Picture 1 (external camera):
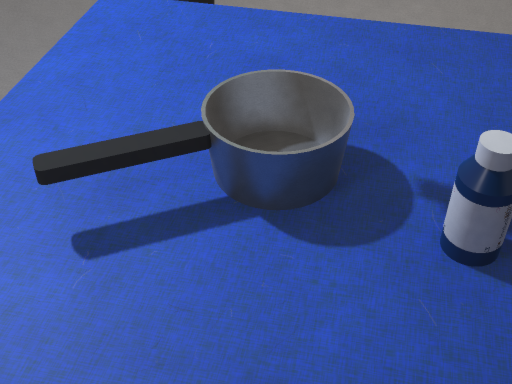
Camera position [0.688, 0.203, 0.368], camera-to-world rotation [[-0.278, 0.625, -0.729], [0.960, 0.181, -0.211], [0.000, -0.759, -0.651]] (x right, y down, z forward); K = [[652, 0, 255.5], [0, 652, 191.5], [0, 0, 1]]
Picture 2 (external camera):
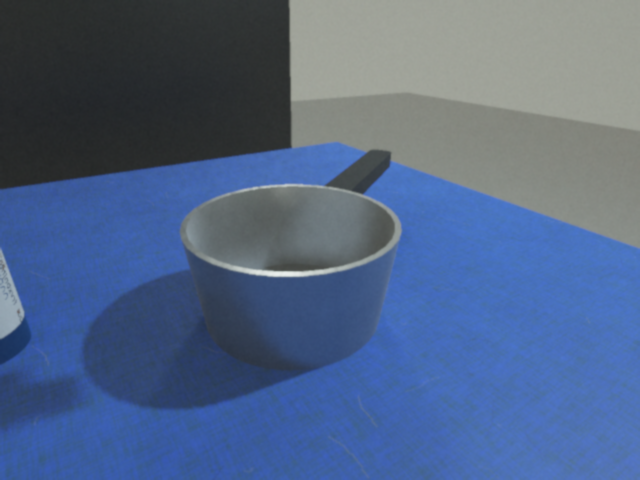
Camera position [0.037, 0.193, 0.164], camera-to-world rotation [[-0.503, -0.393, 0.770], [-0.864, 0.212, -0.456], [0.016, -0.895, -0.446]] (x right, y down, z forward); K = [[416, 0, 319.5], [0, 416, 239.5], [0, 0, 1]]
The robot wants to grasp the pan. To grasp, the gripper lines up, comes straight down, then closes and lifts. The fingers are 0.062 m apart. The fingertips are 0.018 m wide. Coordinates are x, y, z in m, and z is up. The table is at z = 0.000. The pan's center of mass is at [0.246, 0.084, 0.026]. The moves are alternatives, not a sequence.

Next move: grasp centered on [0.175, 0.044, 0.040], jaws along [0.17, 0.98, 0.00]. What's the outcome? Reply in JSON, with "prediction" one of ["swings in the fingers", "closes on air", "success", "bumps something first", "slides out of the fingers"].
{"prediction": "bumps something first"}

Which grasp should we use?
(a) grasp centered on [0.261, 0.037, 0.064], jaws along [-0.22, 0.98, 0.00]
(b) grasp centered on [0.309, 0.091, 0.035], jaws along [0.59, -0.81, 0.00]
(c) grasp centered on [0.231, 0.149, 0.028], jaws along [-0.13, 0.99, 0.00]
(c)

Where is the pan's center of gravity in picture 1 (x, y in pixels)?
[266, 147]
